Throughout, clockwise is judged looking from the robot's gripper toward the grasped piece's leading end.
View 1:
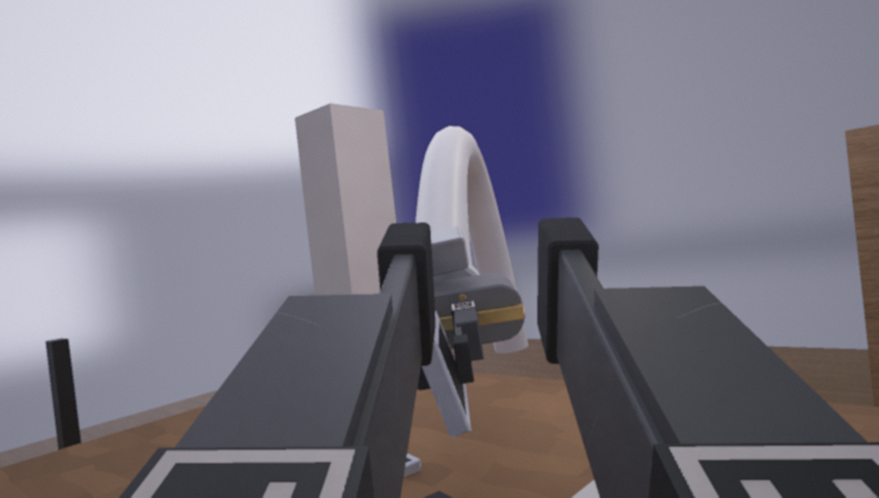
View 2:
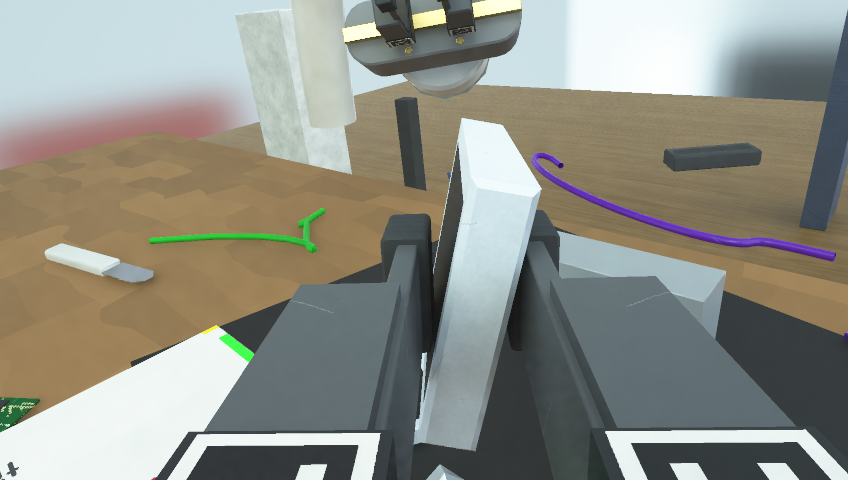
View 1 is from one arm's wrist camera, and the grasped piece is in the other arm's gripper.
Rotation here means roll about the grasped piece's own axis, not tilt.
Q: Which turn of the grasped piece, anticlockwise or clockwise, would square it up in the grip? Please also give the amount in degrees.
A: Anticlockwise, 12.1°
